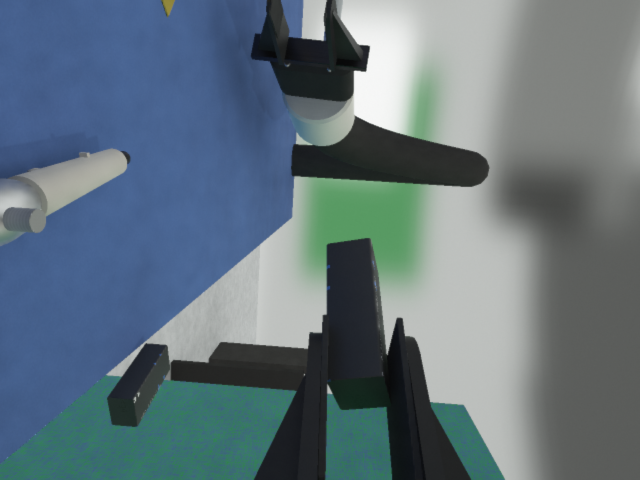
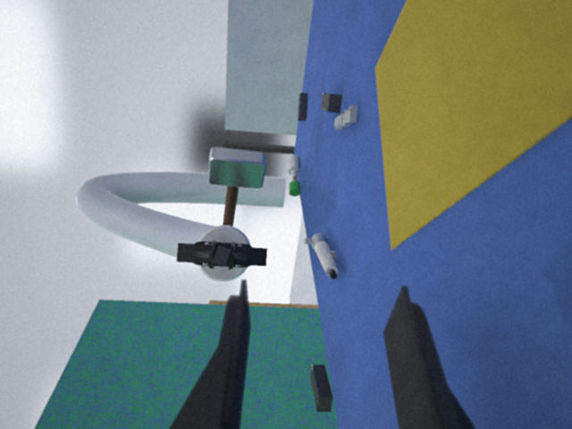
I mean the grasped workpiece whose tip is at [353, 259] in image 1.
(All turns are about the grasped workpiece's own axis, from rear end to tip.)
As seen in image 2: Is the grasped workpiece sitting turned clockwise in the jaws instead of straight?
yes
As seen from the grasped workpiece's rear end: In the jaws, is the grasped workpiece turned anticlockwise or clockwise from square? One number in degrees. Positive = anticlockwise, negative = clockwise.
14
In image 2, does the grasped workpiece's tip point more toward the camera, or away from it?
toward
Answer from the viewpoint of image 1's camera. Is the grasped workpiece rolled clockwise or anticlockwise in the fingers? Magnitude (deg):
anticlockwise, 14°
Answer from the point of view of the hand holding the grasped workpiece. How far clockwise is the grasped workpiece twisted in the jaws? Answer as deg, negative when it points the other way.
-14
